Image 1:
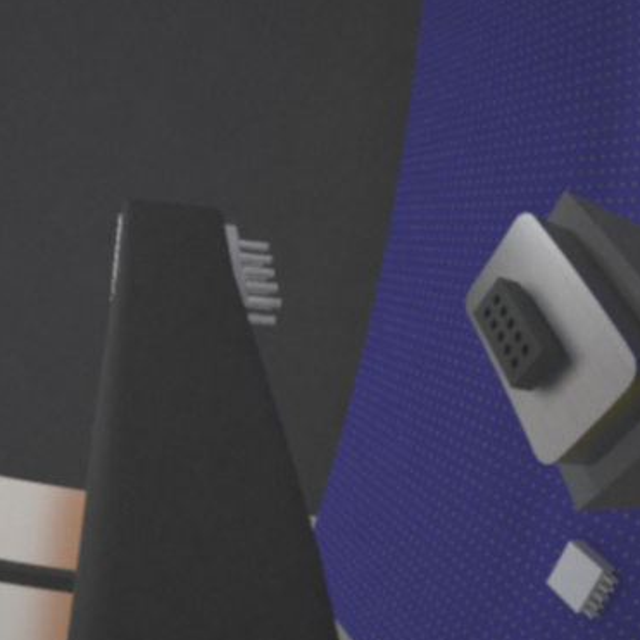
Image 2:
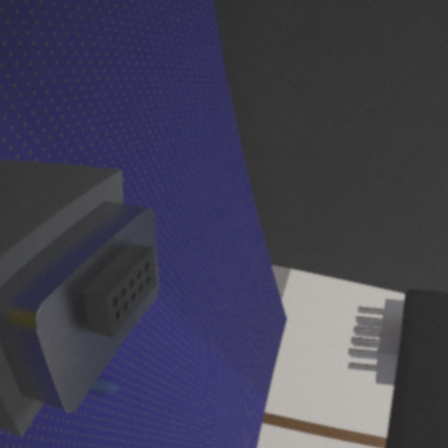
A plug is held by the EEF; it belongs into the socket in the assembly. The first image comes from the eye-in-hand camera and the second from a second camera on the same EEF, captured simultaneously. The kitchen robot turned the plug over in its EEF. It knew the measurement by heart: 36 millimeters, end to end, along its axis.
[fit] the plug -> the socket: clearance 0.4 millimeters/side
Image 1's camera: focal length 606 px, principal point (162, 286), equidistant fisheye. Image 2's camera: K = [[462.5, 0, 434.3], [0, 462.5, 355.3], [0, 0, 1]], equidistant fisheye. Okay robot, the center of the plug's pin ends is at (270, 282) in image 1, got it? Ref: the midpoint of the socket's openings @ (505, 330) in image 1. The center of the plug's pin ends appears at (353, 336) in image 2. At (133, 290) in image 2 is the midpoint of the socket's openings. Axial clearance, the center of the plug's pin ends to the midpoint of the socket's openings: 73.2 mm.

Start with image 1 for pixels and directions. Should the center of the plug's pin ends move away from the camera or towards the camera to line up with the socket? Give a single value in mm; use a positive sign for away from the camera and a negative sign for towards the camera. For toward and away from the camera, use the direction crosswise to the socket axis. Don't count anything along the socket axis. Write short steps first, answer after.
Image 1: leading end at (270, 282), socket at (505, 330)
Image 2: leading end at (353, 336), socket at (133, 290)
Let g be the gap along the axis, d the offset away from image 1's camera, and s the offset downward in image 1
s ≈ 1.2 mm
In image 1 it looks 53.8 mm out along the axis: 0.73 g + 0.68 d = 53.8
In image 2 it looks -0.6 mm across the axis (down is positive): -0.97 d - 0.26 s = -0.6
Solving: g = 73.4 mm, d = 0.3 mm
So: -0.3

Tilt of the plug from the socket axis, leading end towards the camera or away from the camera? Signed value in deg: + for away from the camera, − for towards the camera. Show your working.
If it were straight, the plug would be seen about 70° from end-on
It's seen about 75° from end-on
Its back end leans 75 - 70 = 5° away from the camera, so its leading end points towards the camera
So: -5
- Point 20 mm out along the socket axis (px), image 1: (452, 318)
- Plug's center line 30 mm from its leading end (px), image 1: (140, 269)
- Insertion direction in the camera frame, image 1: [0.96, 0.20, 0.18]
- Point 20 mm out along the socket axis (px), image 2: (186, 302)
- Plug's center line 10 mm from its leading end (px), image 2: (387, 339)
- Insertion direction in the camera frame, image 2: [-0.96, -0.21, -0.16]
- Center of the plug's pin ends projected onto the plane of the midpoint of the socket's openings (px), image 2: (132, 288)
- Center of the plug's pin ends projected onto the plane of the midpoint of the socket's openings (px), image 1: (503, 334)

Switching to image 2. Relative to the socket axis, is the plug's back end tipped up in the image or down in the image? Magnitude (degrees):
Up, 7 degrees

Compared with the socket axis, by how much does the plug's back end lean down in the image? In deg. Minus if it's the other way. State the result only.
-7
